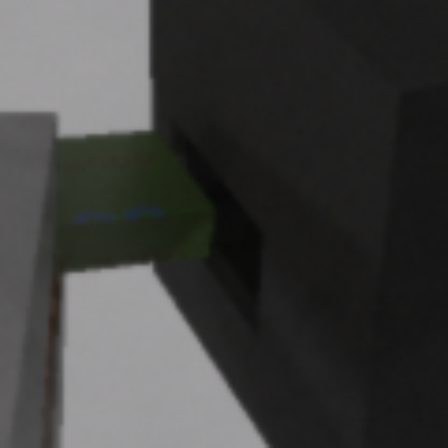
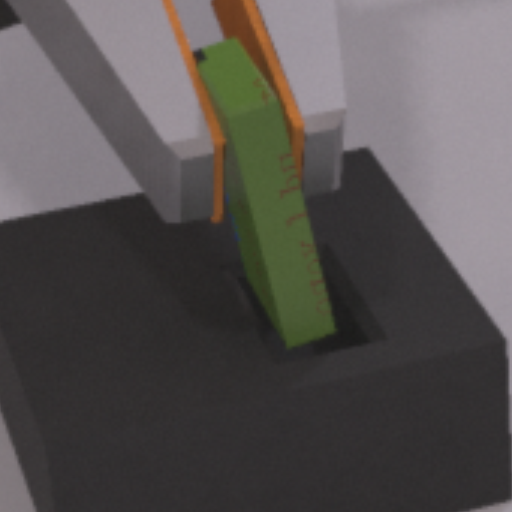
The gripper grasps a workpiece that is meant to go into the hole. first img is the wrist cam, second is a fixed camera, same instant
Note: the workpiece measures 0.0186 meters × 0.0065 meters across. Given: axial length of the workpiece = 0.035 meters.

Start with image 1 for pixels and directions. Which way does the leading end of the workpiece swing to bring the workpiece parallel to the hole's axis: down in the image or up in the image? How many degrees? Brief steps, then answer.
Leading end at (185, 190)
10 mm back along its center line: (106, 198)
If it were straight, that would be at (106, 209)
The difference has a component of 9.9 px up in the image
At about 8.57 px/mm, that's 9.9 / 8.57 = 1.2 mm
Its rear end leans asin(1.2 / 10) = 7° that way, so its leading end points down in the image
Answer: Up, 7 degrees
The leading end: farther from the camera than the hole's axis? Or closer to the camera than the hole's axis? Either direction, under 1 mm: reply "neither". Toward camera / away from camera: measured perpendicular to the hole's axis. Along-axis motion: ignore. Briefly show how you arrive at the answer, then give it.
Image 1: leading end at (185, 190), hole at (212, 222)
Image 2: leading end at (291, 307), hole at (301, 300)
Let g be the gap along the axis, d the offset away from image 1's camera, and s the offset downward in image 1
s ≈ -4.3 mm
In image 1 it looks 2.2 mm out along the axis: 0.94 g + 0.33 d = 2.2
In image 2 it looks -1.4 mm across the axis (right is positive): 0.78 d + 0.63 s = -1.4
Solving: g = 1.8 mm, d = 1.7 mm
Answer: Farther
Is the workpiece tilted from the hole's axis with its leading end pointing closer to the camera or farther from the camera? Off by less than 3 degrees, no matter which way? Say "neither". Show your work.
Leading end at (185, 190)
10 mm back along its center line: (106, 198)
If it were straight, that would be at (106, 209)
The difference has a component of 1.8 px closer to the camera
At about 2.29 px/mm, that's 1.8 / 2.29 = 0.8 mm
Its rear end leans asin(0.8 / 10) = 5° that way, so its leading end points farther from the camera
Answer: Farther
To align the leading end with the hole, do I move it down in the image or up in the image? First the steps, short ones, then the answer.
Leading end at (185, 190), hole at (212, 222)
Gap along the axis ≈ 1.8 mm
Pushed straight in, it lands at (199, 187)
Its miss has a component of 36.3 px up in the image
Scale that way ≈ 8.41 px/mm
Offset = 36.3 / 8.41 = 4.3 mm
Answer: Down
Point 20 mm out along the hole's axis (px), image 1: (51, 260)
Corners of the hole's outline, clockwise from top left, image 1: (174, 131), (256, 236), (252, 319), (174, 209)
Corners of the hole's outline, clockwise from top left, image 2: (234, 267), (318, 249), (372, 335), (284, 355)
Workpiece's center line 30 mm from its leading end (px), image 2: (240, 107)
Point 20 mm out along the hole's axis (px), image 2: (289, 165)
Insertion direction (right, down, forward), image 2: [0.04, 0.86, 0.51]
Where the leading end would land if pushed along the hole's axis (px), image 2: (292, 319)
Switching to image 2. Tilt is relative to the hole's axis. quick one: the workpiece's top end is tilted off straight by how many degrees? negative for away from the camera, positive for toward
+2°
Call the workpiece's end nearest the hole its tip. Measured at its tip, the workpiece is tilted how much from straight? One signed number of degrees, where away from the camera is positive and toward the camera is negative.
+2°
